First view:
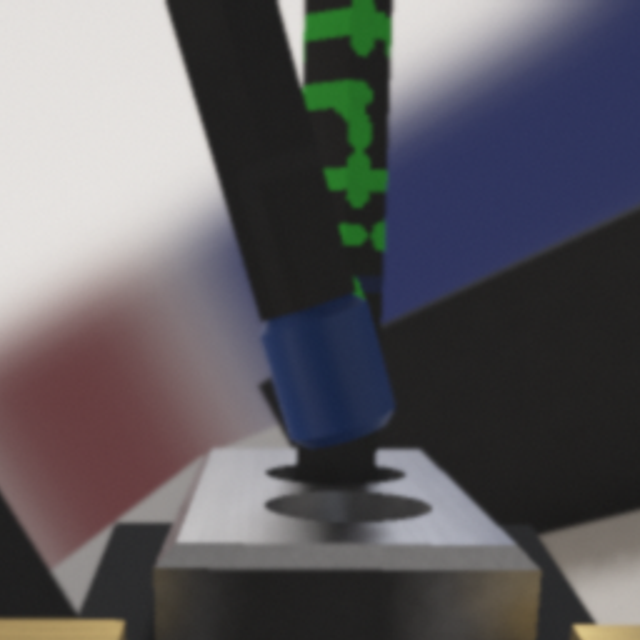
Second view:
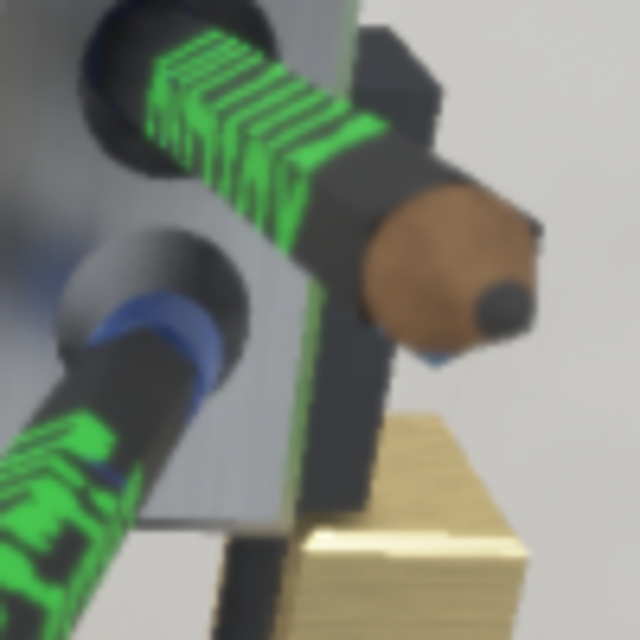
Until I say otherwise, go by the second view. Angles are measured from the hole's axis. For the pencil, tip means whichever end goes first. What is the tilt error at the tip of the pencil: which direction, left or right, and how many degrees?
Right, 18°
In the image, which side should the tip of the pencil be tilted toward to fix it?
Left
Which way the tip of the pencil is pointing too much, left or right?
It points too much to the right.
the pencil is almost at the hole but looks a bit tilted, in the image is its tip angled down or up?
its tip is angled up.
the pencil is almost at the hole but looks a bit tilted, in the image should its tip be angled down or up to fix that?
its tip should be angled down.
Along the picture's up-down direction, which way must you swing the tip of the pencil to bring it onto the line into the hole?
Downward
